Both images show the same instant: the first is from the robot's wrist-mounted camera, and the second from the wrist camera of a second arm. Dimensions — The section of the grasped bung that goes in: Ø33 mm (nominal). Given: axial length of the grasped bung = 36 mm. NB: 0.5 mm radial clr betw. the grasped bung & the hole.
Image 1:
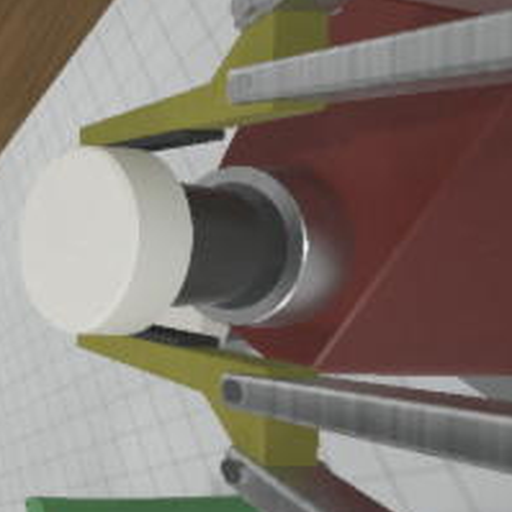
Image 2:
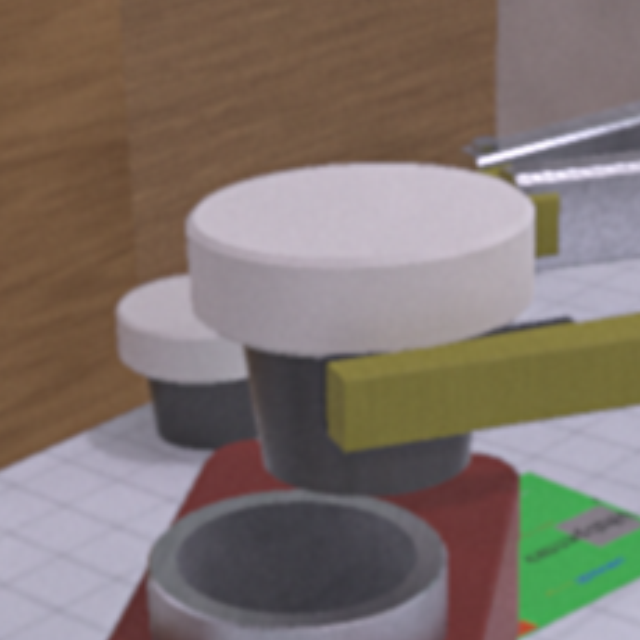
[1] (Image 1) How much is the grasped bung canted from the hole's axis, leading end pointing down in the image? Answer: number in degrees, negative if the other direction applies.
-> 2
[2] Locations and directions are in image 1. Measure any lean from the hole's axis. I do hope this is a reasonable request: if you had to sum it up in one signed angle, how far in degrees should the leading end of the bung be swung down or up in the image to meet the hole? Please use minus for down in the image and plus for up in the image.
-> +2°
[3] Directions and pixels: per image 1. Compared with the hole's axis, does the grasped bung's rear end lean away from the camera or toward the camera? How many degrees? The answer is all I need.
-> 0°
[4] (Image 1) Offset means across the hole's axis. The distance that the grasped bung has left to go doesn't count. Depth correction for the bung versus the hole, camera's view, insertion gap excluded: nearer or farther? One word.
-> farther
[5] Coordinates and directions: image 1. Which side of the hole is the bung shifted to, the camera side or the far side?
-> The camera side, 10.8 mm.
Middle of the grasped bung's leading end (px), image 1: (210, 246)
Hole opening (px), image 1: (226, 245)
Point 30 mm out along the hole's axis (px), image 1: (114, 244)
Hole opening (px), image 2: (295, 554)
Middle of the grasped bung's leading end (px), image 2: (366, 455)
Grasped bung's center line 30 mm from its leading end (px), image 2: (359, 249)
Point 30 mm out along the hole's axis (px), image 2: (289, 357)
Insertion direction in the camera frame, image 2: [0.06, 0.91, 0.40]
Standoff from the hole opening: 13.5 mm
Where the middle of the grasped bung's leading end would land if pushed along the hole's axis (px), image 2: (368, 541)
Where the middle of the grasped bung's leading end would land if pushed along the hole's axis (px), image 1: (264, 247)
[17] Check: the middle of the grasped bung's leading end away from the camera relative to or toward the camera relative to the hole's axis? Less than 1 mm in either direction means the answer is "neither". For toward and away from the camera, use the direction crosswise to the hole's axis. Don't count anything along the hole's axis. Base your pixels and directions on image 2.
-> Away
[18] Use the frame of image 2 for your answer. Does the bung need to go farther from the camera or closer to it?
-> Closer to the camera, by 3.6 mm.
